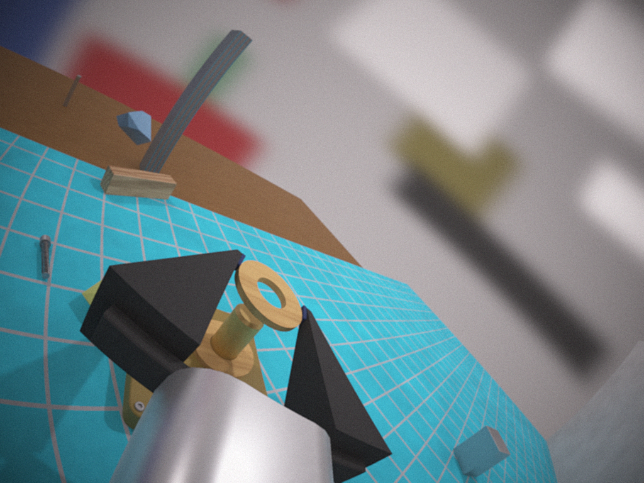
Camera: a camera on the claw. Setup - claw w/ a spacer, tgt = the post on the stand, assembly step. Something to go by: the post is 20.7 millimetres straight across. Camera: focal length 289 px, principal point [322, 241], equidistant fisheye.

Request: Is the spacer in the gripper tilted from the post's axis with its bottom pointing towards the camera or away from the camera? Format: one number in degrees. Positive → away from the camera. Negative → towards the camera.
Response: 1
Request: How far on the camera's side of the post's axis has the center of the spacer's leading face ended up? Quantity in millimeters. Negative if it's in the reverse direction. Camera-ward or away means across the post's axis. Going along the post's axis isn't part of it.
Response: 5
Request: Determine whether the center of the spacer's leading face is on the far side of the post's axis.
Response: No
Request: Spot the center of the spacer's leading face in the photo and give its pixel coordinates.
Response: [267, 297]
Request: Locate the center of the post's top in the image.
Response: [251, 313]
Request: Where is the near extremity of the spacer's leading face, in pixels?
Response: [252, 314]
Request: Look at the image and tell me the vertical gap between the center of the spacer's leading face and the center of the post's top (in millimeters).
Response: 19
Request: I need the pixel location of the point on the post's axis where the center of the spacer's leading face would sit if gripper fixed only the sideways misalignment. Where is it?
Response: [268, 293]
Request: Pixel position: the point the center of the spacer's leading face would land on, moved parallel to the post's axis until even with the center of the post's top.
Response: [249, 317]
